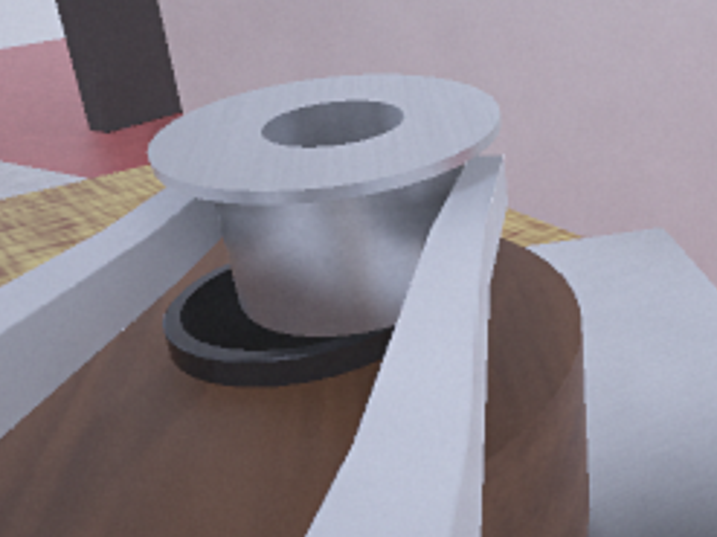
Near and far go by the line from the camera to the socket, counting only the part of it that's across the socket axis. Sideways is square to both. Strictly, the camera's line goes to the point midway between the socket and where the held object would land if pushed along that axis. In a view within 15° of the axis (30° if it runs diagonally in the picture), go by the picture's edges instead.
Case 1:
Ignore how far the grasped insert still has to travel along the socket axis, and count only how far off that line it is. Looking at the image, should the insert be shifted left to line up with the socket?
Yes
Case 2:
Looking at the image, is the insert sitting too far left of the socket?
No
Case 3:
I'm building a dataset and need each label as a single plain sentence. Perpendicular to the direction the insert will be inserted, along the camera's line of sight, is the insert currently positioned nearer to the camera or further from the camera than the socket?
It is positioned nearer to the camera.
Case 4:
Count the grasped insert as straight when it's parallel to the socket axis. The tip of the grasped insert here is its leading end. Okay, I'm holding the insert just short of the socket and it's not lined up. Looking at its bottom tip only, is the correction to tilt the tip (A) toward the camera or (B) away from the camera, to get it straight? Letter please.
A
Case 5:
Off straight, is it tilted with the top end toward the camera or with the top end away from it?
Top toward
